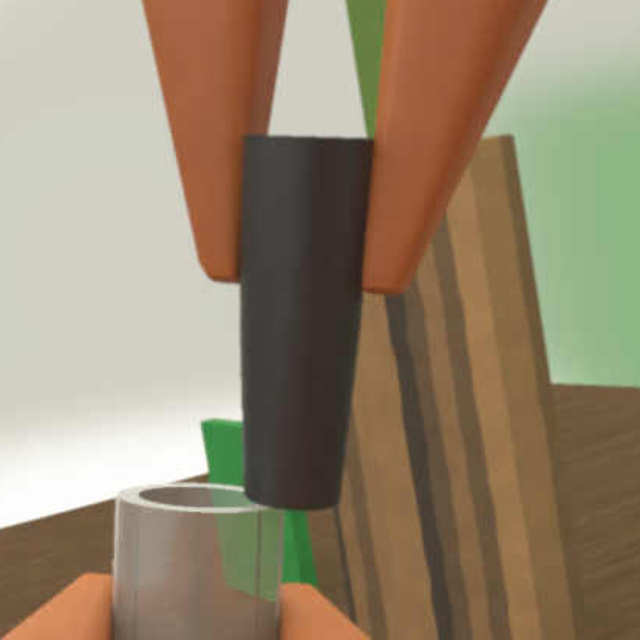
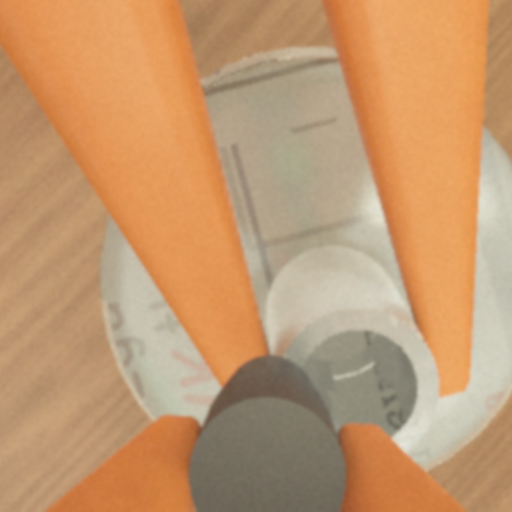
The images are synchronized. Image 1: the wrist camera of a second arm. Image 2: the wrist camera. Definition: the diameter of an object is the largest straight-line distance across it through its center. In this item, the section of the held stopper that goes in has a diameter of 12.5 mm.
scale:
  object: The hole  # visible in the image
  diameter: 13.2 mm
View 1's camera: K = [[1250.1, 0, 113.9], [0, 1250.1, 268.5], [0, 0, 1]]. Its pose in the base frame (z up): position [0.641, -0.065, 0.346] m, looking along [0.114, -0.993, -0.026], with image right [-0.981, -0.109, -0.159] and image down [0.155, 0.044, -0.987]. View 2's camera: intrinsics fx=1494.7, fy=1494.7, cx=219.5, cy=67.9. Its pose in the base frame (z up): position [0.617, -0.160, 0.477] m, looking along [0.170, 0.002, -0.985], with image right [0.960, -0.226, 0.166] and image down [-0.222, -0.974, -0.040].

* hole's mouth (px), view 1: (199, 496)
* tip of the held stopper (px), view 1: (291, 496)
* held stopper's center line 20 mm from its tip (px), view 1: (300, 307)
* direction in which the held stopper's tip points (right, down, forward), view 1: [-0.03, 0.99, 0.11]
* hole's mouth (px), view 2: (357, 388)
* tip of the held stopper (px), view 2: (270, 401)
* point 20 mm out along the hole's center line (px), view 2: (376, 445)
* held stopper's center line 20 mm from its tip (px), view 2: (268, 436)
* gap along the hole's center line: 0.7 mm
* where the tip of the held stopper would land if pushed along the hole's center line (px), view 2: (269, 399)
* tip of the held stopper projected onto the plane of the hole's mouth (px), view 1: (291, 503)

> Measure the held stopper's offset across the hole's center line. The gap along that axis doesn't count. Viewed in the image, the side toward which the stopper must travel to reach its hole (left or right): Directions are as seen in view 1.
Left

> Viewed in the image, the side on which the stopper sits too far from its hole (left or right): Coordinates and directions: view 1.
Right

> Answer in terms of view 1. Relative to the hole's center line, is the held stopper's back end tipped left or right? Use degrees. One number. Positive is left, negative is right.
-0.6

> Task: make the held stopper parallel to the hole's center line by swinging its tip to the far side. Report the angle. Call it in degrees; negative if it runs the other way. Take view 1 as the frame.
-6.7

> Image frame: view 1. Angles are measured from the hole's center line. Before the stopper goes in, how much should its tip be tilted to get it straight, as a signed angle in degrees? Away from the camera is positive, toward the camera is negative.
-6.7°

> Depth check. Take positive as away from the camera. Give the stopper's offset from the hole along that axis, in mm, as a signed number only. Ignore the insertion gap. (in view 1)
-1.0

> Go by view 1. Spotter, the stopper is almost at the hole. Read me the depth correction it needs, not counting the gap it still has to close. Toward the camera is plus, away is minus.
-1.0 mm
